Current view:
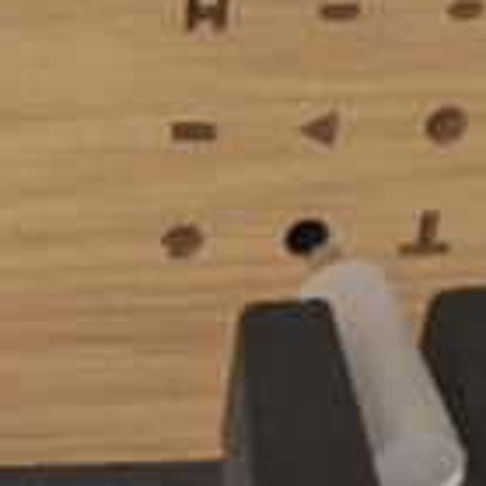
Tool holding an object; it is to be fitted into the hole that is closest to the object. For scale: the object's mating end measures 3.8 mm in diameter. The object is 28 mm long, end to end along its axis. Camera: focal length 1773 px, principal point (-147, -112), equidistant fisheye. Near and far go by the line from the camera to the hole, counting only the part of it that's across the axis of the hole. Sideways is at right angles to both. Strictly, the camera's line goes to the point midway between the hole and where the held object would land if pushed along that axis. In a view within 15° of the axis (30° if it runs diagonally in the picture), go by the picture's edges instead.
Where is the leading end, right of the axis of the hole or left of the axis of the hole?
right
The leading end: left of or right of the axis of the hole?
right
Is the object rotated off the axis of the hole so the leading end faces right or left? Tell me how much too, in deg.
1.1° left
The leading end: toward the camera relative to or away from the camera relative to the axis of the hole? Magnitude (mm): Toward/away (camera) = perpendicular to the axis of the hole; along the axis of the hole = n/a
2.0 mm toward
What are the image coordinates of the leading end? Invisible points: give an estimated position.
(327, 260)
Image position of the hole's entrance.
(306, 238)
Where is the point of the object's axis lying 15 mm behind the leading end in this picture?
(372, 368)
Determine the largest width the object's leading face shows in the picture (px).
44
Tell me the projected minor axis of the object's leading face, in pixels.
34
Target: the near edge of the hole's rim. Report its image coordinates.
(300, 221)
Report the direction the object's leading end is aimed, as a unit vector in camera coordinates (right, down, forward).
[-0.02, -0.39, 0.92]
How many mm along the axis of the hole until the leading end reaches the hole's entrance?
6.7 mm
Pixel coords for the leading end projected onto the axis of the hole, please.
(323, 282)
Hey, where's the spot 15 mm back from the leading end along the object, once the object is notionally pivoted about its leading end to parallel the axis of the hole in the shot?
(368, 369)
